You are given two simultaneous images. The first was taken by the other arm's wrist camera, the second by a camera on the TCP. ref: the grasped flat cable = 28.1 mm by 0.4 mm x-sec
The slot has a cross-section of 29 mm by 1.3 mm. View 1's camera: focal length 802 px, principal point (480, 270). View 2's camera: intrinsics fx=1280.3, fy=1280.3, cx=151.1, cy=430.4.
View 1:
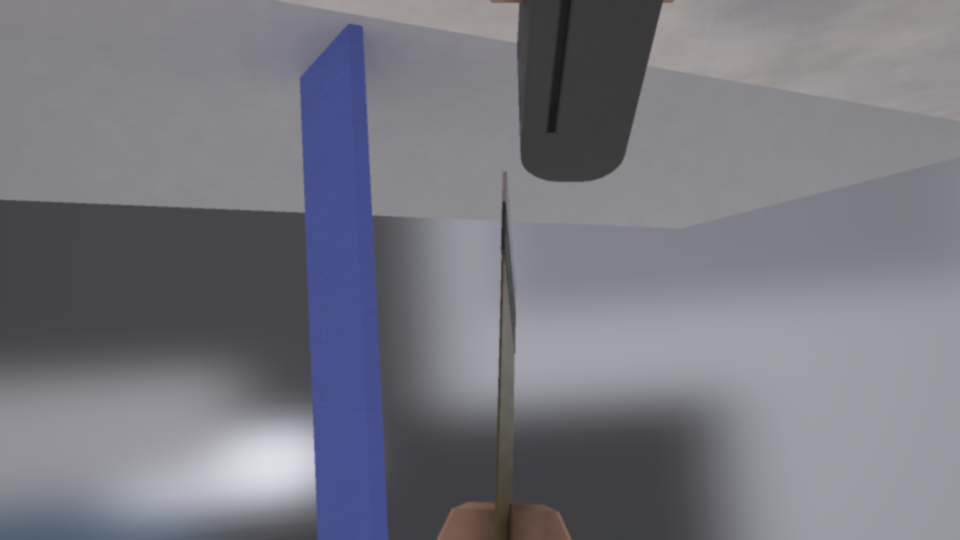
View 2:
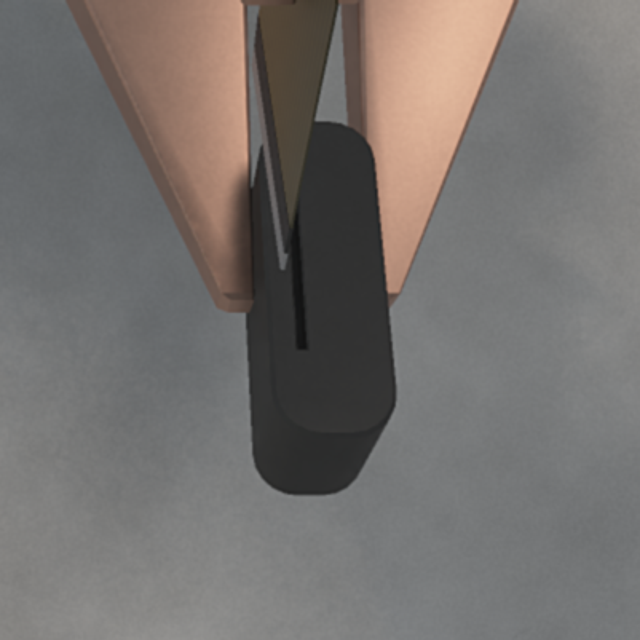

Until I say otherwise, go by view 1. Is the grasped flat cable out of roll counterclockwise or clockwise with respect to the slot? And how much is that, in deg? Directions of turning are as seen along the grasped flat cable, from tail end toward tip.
4.4 degrees counterclockwise
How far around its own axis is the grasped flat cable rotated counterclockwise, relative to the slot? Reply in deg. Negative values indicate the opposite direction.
4.4
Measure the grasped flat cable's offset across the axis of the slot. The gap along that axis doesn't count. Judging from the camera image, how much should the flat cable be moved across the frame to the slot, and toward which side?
7.5 mm toward the right
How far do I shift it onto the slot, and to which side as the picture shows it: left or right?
7.5 mm to the right
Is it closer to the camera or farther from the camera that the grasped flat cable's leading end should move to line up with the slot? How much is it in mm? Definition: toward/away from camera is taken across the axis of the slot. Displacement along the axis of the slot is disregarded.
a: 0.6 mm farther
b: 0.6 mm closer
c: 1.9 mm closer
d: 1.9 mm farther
c
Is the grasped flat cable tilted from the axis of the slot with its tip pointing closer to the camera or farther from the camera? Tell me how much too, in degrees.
1.5 degrees closer
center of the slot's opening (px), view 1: (559, 67)
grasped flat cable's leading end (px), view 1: (510, 237)
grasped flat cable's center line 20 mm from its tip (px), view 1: (507, 386)
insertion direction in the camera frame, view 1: [0.00, -0.86, 0.51]
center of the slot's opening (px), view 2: (296, 254)
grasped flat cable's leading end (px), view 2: (267, 164)
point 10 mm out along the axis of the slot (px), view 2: (306, 217)
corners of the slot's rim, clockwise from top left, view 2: (286, 165), (295, 165), (307, 348), (297, 348)
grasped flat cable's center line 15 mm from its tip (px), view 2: (278, 91)
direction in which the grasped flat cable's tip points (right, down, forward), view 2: [0.00, 0.33, 0.94]
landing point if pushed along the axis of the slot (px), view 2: (245, 270)
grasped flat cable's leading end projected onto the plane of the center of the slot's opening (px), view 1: (506, 80)
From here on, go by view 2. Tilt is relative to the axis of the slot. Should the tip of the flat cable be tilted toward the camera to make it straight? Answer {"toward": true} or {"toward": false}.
{"toward": true}
